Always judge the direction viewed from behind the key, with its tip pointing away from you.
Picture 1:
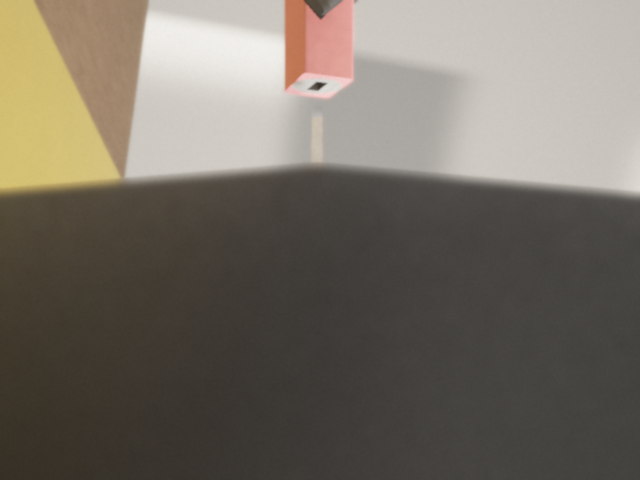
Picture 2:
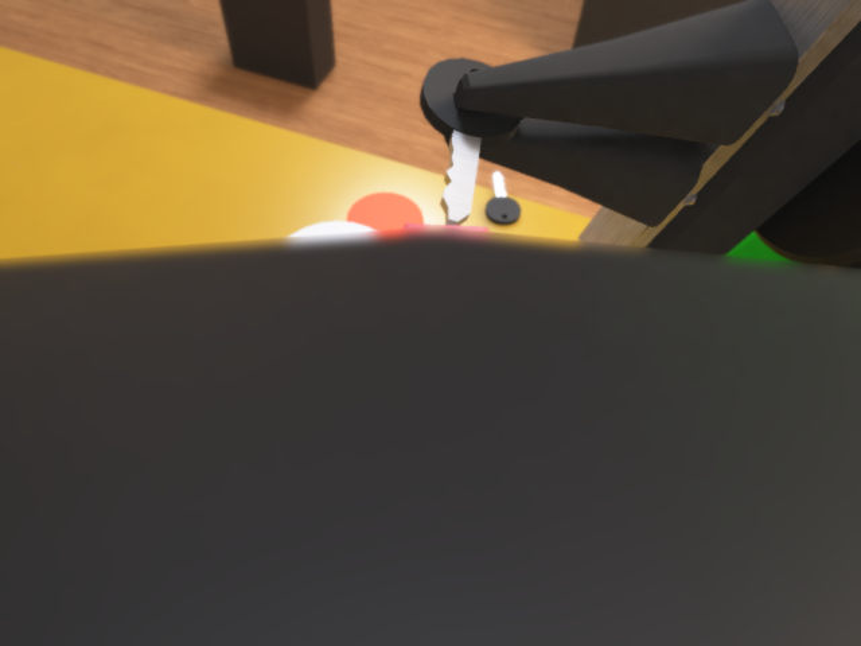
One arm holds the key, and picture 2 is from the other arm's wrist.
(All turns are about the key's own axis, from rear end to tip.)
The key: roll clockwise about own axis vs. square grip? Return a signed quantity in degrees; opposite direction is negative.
0
